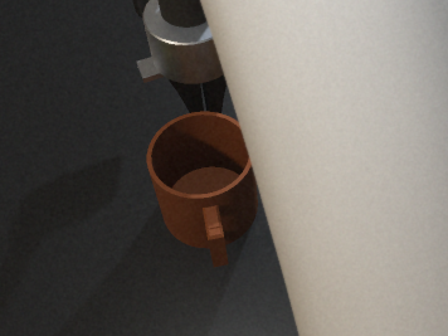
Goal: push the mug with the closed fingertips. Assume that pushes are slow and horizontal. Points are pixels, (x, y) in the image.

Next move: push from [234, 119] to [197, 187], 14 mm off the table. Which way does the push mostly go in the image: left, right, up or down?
down

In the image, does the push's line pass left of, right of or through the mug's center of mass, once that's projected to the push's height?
Left of it

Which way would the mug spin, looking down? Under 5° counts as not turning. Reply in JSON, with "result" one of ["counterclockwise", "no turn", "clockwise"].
{"result": "counterclockwise"}
